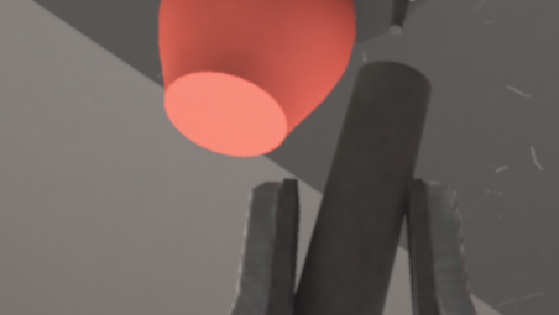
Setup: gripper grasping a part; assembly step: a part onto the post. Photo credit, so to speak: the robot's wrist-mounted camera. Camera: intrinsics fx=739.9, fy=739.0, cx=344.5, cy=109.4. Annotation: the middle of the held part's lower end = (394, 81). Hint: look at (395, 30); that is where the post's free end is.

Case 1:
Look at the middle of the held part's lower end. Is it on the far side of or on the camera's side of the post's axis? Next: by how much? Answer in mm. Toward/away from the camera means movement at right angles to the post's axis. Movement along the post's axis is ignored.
0.3 mm to the camera's side
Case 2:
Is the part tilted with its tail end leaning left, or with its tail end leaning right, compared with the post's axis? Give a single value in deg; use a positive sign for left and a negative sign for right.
4
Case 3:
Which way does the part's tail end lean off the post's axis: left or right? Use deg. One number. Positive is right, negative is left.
-4
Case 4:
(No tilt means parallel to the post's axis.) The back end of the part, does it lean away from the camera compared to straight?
Yes
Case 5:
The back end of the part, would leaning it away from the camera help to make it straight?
No
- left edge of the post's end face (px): (389, 29)
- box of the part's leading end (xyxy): [357, 59, 432, 101]
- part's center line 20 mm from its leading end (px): (362, 209)
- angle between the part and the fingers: 24 degrees
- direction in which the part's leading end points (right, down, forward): [0.24, -0.85, 0.46]
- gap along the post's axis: 11.1 mm
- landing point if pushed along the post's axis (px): (403, 29)
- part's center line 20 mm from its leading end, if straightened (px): (375, 195)
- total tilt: 13 degrees
